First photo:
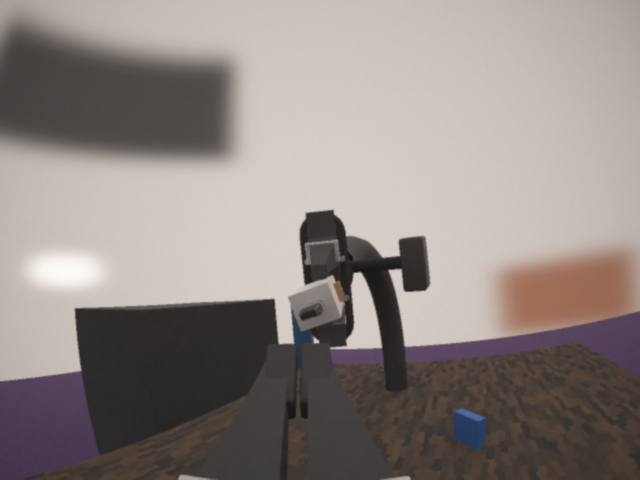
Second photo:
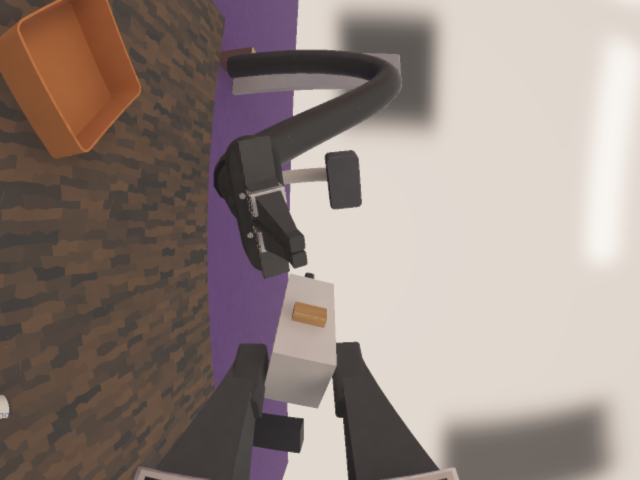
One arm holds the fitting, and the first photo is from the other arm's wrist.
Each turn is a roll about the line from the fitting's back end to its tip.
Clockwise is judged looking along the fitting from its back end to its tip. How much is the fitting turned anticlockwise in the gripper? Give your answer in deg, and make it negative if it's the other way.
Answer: -15

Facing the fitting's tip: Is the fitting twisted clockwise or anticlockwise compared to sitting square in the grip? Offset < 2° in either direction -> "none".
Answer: Anticlockwise

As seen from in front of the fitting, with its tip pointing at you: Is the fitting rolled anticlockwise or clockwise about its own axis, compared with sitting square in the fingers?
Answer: Anticlockwise

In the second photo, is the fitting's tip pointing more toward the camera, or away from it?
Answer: Away

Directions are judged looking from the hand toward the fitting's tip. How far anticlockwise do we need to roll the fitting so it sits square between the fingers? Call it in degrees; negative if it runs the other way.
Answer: 15
